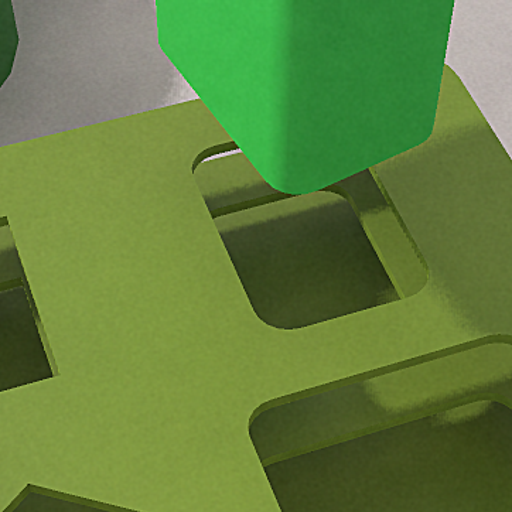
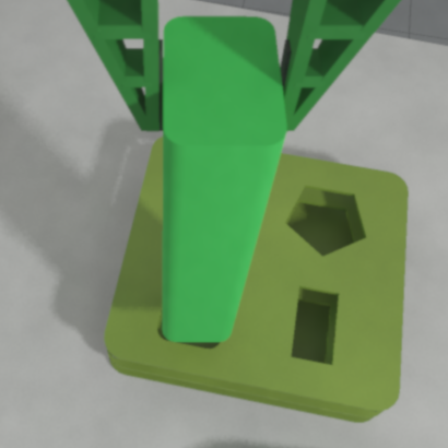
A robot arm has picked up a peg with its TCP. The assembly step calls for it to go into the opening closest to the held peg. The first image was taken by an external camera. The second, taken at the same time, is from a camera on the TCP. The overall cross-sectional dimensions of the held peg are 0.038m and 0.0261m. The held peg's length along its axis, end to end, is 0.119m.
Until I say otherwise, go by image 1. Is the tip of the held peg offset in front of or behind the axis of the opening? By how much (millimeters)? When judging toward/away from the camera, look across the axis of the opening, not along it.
5.4 mm behind
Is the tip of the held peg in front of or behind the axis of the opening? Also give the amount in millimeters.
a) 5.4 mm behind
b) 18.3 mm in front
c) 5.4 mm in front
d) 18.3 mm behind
a
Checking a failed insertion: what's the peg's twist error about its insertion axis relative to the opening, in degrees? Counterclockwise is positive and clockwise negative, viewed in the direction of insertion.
12°
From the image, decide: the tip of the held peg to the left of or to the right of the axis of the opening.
left
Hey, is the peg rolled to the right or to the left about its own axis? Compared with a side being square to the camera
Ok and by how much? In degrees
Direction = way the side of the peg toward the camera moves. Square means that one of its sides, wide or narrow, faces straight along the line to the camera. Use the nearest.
34 degrees right
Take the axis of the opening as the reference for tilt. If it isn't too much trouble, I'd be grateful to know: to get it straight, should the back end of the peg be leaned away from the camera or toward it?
Away
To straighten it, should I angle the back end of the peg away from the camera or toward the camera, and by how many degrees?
Away from the camera, 2 degrees
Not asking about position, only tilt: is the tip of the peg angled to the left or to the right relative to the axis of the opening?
left
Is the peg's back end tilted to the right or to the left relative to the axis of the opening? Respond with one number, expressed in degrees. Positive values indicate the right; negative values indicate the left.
2
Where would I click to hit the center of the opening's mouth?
(307, 218)
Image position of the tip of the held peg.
(293, 79)
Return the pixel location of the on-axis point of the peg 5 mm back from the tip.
(294, 52)
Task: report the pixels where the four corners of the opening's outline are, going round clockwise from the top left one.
(182, 153), (343, 113), (440, 288), (266, 337)
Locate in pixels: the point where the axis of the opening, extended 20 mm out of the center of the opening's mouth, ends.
(309, 118)
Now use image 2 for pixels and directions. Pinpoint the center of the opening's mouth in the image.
(195, 301)
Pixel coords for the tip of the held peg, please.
(196, 295)
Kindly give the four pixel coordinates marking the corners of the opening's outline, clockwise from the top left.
(173, 254), (233, 265), (219, 351), (154, 338)
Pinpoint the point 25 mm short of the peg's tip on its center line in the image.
(199, 266)
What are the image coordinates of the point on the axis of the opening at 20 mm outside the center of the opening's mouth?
(198, 283)
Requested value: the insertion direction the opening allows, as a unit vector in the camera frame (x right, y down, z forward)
[-0.01, 0.44, 0.90]
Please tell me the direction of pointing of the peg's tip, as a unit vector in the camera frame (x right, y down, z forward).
[0.00, 0.48, 0.88]
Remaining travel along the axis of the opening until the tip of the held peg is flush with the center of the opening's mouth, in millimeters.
22.2 mm
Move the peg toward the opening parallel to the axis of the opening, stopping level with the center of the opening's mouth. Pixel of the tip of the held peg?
(193, 314)
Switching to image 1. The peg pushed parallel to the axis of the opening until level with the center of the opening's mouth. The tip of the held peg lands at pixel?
(292, 191)
